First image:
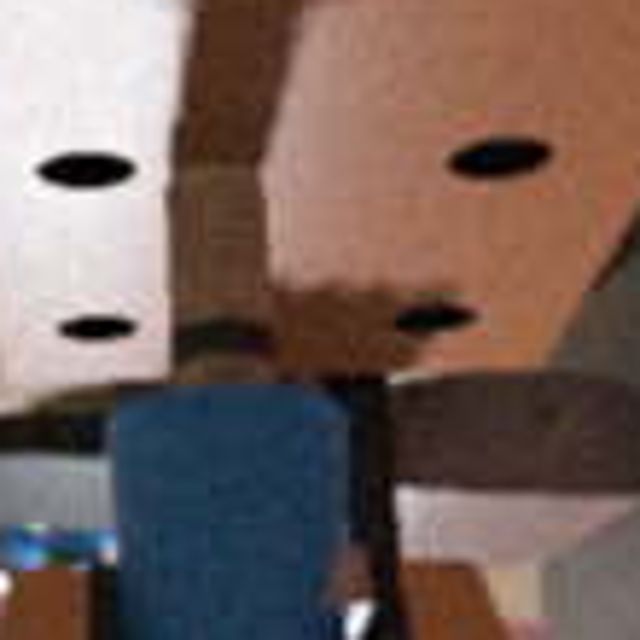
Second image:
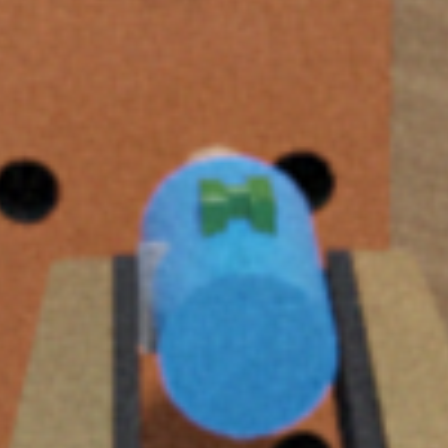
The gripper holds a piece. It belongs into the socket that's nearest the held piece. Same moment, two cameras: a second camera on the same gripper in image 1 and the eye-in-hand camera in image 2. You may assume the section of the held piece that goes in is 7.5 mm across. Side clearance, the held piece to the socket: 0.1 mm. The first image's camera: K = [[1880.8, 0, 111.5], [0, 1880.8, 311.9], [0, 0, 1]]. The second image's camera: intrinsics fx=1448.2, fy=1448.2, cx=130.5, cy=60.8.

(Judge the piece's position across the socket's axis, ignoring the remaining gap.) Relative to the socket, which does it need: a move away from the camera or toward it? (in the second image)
away
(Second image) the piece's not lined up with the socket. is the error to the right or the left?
to the left
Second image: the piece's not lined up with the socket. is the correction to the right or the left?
to the right
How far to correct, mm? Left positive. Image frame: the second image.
-8.8 mm
